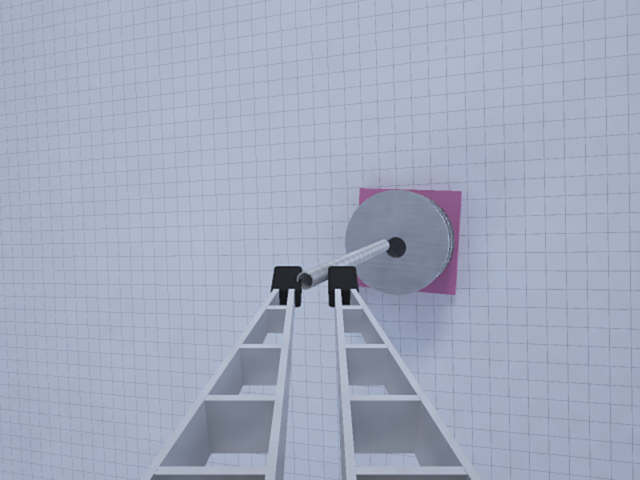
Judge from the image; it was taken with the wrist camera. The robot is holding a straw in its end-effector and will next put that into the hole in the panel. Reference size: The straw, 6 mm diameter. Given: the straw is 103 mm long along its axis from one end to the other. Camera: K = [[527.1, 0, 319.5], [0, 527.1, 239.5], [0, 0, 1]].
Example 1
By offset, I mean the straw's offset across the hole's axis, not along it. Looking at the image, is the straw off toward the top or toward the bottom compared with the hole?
It's off toward the top of the image.
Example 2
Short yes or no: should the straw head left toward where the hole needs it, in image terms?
No
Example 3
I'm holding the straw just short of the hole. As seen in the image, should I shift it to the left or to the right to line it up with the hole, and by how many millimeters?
To the right, 4.0 mm
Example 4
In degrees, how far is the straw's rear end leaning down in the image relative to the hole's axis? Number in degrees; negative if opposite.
+4.0
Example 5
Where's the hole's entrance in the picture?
x=395, y=247
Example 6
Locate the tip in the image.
x=383, y=245
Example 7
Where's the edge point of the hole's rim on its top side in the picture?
x=395, y=237
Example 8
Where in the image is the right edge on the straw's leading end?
x=389, y=245
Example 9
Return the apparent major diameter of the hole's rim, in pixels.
21
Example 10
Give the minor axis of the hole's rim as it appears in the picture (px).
21
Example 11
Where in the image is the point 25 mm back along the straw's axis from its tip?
x=370, y=251
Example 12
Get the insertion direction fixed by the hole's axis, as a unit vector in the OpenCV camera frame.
[0.32, -0.04, 0.95]
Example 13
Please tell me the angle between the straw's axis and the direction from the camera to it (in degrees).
15.9
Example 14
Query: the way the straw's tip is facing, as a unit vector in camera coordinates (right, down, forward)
[0.36, -0.10, 0.93]
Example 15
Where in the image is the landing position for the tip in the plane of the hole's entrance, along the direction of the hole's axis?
x=388, y=244
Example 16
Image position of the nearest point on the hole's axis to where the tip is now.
x=391, y=248
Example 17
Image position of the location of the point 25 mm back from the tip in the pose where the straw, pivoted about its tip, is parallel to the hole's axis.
x=372, y=247
